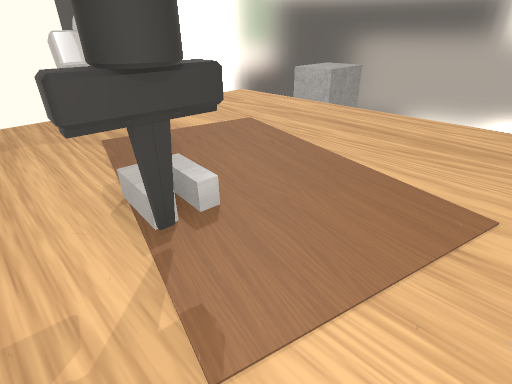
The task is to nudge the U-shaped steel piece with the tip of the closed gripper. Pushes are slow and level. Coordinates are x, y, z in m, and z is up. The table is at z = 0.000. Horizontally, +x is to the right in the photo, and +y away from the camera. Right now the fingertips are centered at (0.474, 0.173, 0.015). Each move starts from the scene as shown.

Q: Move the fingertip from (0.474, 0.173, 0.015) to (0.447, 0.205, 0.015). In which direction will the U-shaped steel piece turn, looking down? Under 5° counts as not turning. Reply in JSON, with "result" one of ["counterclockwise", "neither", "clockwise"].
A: {"result": "clockwise"}

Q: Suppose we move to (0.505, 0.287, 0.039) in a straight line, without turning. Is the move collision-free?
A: No.

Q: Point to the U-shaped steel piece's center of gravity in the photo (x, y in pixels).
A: (166, 185)
